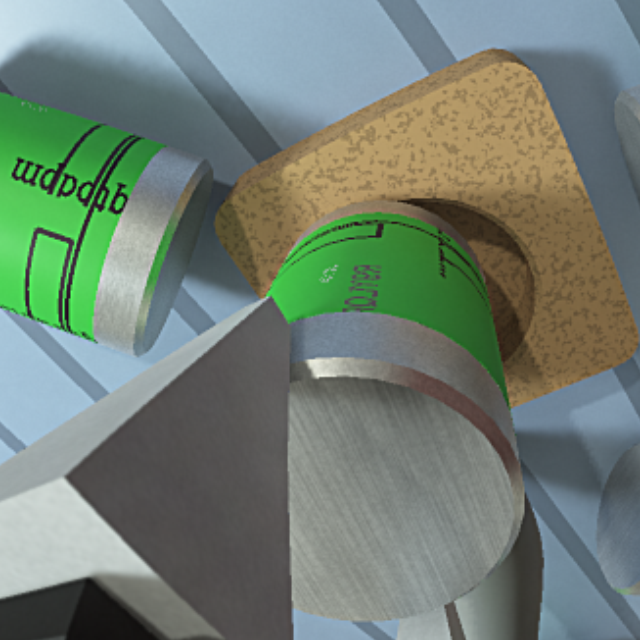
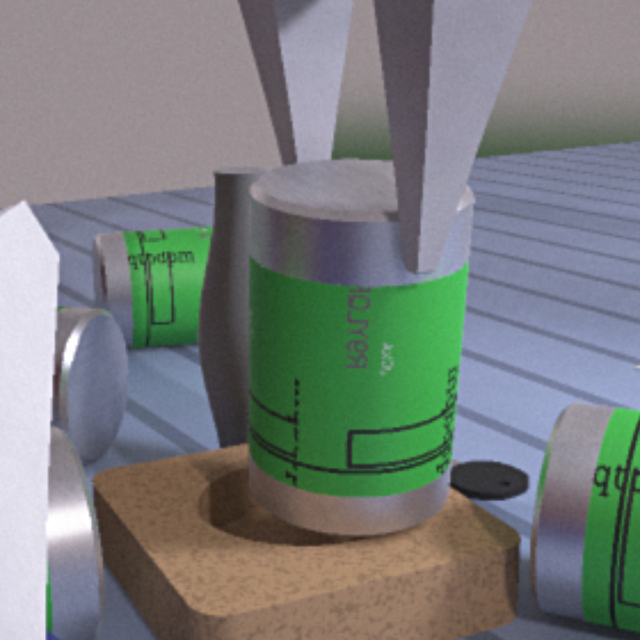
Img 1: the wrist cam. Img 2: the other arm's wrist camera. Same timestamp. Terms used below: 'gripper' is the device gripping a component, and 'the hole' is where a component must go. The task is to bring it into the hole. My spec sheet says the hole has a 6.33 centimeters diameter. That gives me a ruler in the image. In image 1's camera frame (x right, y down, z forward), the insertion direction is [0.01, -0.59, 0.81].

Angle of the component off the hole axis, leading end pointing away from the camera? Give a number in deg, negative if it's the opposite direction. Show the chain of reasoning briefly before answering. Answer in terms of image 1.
Leading end at (382, 299)
50 mm back along its center line: (368, 392)
If it were straight, that would be at (376, 412)
The difference has a component of 19.1 px nearer to the camera
At about 3.69 px/mm, that's 19.1 / 3.69 = 5.2 mm
Its rear end leans asin(5.2 / 50) = 6° that way, so its leading end points further from the camera
Answer: 6

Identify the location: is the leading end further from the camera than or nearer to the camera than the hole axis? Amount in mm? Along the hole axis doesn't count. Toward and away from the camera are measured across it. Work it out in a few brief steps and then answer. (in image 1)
Image 1: leading end at (382, 299), hole at (427, 308)
Image 2: leading end at (347, 487), hole at (304, 494)
Let g be the gap along the axis, d the offset away from image 1's camera, and s the offset to the right in image 1
s ≈ -12.6 mm
In image 1 it looks -3.2 mm out along the axis: 0.5 g + 0.86 d + 0.06 s = -3.2
In image 2 it looks 1.9 mm out along the axis: 0.91 g + 0.41 d = 1.9
Solving: g = 4.6 mm, d = -5.5 mm
Answer: nearer, 5.5 mm

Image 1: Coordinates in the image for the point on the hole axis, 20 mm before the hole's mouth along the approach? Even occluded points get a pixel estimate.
(429, 346)

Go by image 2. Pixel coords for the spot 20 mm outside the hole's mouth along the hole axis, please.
(304, 431)

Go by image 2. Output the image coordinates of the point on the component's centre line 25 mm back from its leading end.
(351, 409)

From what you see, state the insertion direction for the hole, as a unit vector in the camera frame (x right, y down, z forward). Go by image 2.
[0.02, 0.95, 0.30]

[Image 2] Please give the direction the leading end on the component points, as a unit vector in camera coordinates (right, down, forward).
[-0.01, 0.92, 0.40]

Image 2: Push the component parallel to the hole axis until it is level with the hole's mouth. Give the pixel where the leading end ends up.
(347, 502)

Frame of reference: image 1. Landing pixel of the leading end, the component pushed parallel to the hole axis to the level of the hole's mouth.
(382, 291)
